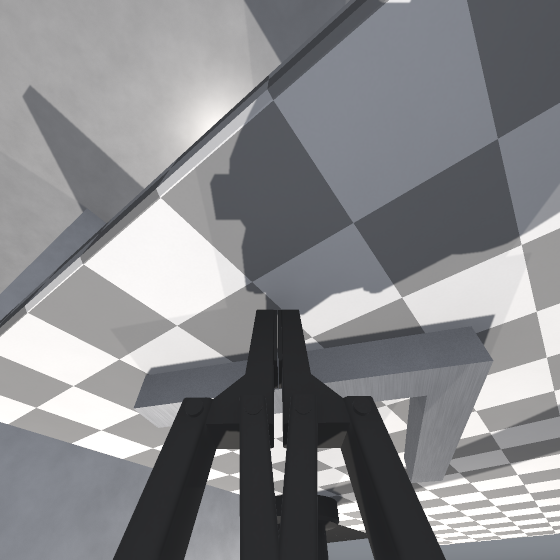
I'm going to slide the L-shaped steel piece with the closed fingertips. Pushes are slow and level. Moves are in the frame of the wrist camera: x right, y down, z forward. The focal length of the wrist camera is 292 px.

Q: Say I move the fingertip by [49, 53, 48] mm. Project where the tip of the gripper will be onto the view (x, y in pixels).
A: [369, 410]

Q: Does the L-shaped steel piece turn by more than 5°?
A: No
